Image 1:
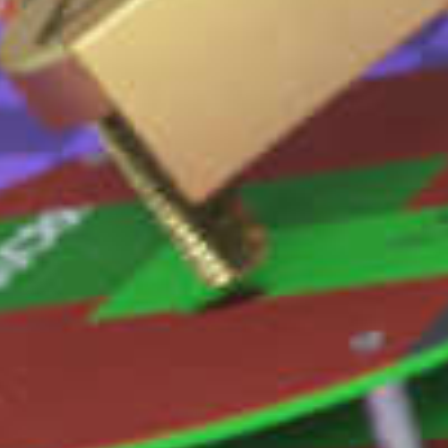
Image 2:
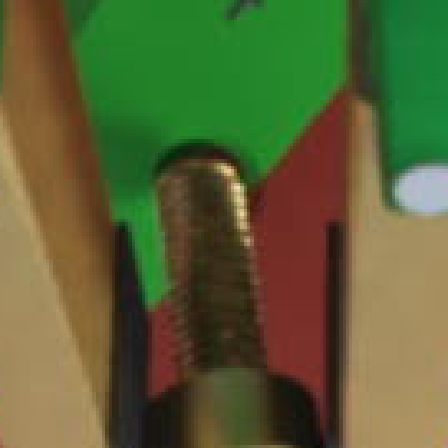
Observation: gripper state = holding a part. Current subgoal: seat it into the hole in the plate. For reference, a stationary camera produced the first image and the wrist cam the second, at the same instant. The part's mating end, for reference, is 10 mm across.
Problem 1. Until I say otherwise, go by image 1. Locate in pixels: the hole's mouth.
(229, 288)

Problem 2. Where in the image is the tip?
(237, 260)

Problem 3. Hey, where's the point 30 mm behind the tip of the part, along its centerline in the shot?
(101, 68)

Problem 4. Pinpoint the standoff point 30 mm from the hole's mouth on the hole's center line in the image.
(155, 52)

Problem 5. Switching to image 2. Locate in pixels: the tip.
(197, 188)

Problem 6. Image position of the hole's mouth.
(199, 188)

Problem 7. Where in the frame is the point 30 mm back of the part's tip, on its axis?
(230, 429)

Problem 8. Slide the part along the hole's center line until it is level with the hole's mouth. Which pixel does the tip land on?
(198, 173)

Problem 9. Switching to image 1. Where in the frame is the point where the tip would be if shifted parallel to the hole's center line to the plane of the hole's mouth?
(244, 283)

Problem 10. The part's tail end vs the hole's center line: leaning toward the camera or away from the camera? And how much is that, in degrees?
Toward, 11.4°

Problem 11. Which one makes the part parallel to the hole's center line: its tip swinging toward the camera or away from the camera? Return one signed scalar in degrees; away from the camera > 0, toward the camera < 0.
-11.4

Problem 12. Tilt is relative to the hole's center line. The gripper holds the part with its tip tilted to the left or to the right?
The tip is tilted to the right.

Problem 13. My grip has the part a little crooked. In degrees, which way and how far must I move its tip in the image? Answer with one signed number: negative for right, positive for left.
16.2°

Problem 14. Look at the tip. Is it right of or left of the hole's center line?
Right

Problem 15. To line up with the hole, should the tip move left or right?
Left

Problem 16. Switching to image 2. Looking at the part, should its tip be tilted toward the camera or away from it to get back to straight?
away

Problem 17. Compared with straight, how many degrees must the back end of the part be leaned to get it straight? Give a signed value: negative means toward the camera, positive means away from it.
-16.7°
